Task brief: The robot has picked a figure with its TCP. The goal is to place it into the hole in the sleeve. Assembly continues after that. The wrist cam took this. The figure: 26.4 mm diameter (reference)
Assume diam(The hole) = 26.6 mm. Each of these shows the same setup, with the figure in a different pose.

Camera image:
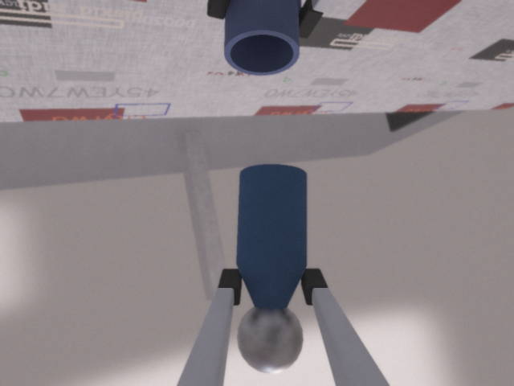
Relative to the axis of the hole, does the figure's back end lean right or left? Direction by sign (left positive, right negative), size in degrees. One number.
+1.7
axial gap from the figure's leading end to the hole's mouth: 51 mm

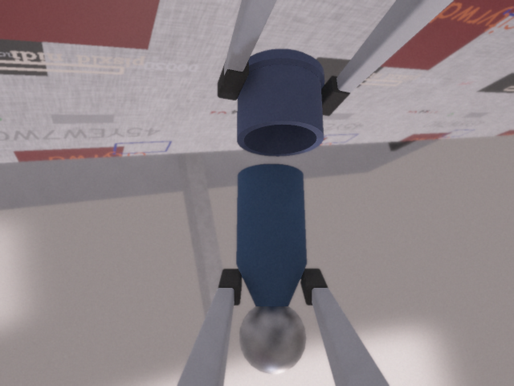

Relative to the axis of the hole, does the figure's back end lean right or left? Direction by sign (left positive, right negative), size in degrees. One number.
+0.2
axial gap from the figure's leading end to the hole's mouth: 8 mm

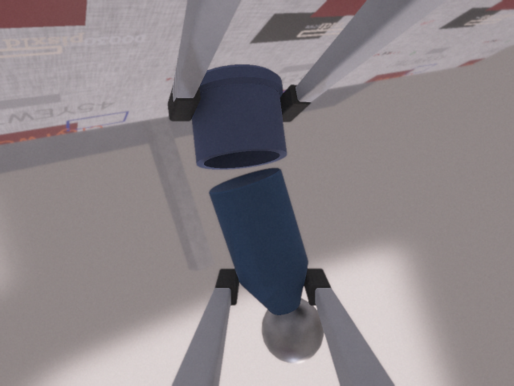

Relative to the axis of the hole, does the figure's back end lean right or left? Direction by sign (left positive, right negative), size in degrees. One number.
-10.9
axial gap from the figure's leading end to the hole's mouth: 7 mm

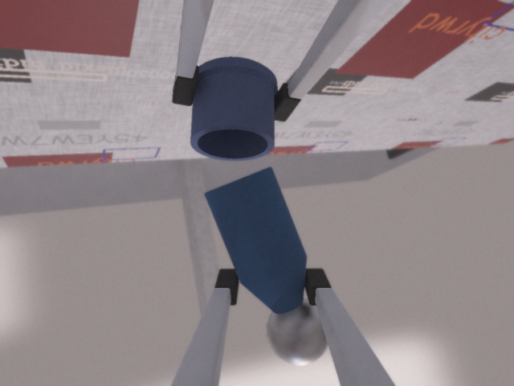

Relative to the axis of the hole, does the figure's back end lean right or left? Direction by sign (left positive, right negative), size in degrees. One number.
-22.8
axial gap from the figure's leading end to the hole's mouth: 14 mm

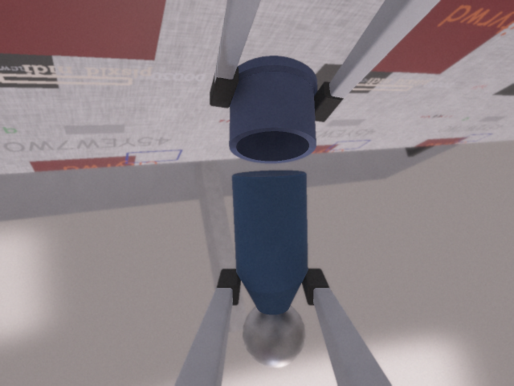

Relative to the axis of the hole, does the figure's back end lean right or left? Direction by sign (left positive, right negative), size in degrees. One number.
-1.0
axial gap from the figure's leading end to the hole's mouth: 10 mm

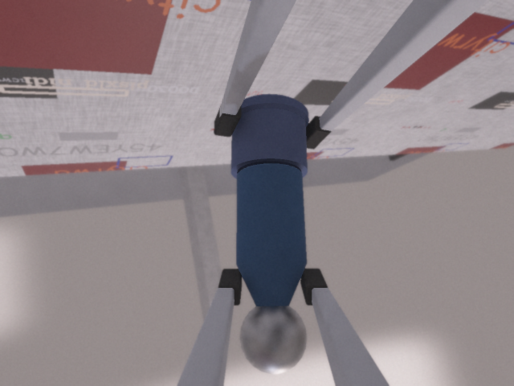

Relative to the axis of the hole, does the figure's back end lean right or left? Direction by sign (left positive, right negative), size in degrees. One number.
-0.6
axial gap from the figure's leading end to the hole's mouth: 2 mm

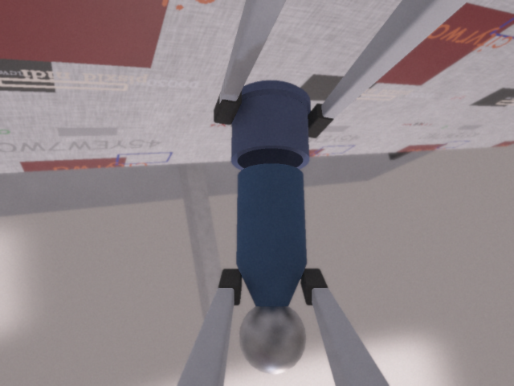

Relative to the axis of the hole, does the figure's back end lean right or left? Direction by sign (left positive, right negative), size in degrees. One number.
0.0
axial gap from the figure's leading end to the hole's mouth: 6 mm

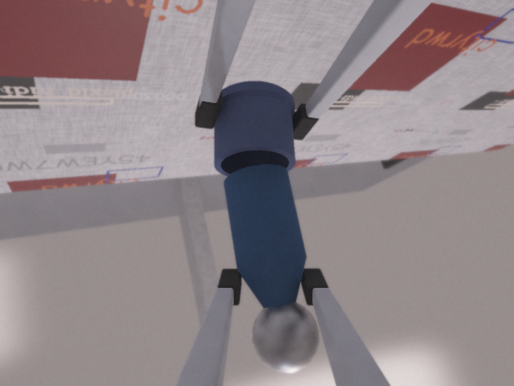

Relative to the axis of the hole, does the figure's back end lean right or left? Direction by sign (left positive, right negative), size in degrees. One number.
-7.7
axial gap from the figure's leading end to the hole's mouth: 3 mm
